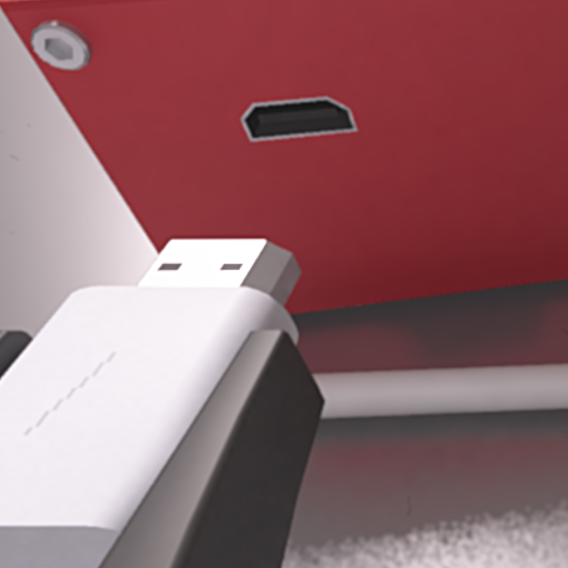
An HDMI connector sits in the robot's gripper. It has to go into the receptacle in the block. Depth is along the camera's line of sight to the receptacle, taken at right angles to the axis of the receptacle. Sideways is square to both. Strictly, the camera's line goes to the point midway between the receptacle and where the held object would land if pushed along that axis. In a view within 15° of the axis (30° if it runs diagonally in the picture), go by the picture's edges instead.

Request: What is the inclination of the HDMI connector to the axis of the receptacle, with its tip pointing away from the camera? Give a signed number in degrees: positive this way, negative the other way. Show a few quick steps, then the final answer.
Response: If it were straight, the HDMI connector would be seen about 42° from end-on
It's seen about 50° from end-on
Its back end leans 50 - 42 = 8° farther from the camera, so its tip points closer to the camera
So: -8

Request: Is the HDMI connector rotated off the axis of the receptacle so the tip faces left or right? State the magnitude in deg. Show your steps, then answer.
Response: Tip at [228, 255]
30 mm back along its center line: [62, 512]
If it were straight, that would be at [128, 499]
The difference has a component of 60.0 px left
At about 15.64 px/mm, that's 60.0 / 15.64 = 3.8 mm
Its back end leans asin(3.8 / 30) = 7° that way, so its tip points right
So: 7° right

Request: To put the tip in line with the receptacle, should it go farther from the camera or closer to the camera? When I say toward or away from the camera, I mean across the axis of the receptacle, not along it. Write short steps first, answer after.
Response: Tip at [228, 255], receptacle at [297, 118]
Gap along the axis ≈ 39.5 mm
Pushed straight in, it lands at [299, 83]
Its miss has a component of 33.0 px closer to the camera
Scale that way ≈ 5.82 px/mm
Offset = 33.0 / 5.82 = 5.7 mm
So: Farther
